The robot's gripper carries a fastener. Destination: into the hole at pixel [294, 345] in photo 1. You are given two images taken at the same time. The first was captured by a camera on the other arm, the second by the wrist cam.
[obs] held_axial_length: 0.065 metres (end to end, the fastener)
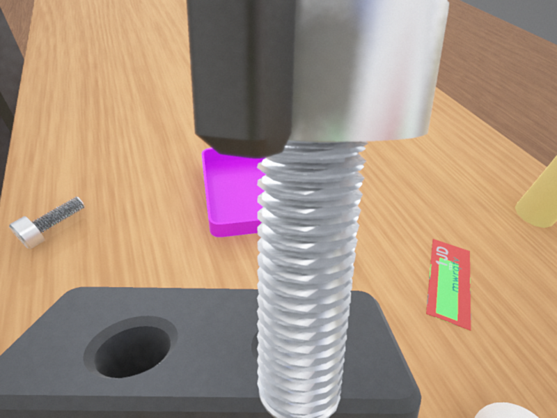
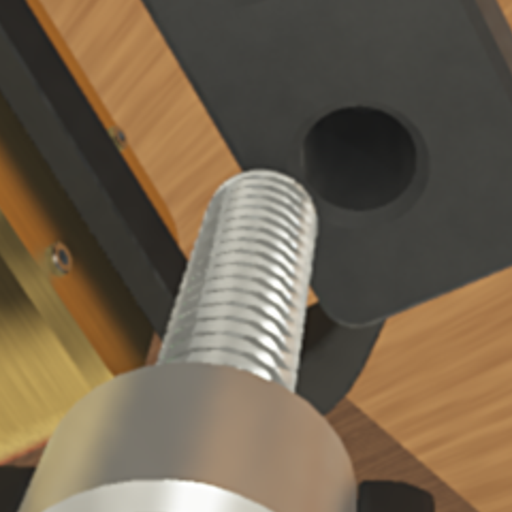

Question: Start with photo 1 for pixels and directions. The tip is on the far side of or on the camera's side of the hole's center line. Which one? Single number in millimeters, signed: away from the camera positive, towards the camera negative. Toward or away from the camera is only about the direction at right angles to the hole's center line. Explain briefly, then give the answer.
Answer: Photo 1: tip at (298, 390), hole at (294, 345)
Photo 2: tip at (262, 216), hole at (358, 165)
Let g be the gap along the axis, d the offset away from photo 1's camera, and s the offset to the right in photo 1
s ≈ 1.4 mm
In photo 1 it looks -7.9 mm out along the axis: 0.75 g + 0.66 d - 0.01 s = -7.9
In photo 2 it looks -13.0 mm across the axis (right is positive): 0.91 d + 0.42 s = -13.0
Solving: g = 2.6 mm, d = -14.9 mm
Answer: -14.9
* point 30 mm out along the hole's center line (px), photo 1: (299, 228)
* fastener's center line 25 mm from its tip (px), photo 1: (304, 276)
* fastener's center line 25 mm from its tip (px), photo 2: (236, 330)
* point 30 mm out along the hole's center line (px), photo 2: (349, 294)
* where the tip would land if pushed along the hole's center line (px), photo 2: (265, 206)
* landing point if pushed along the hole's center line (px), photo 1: (298, 401)
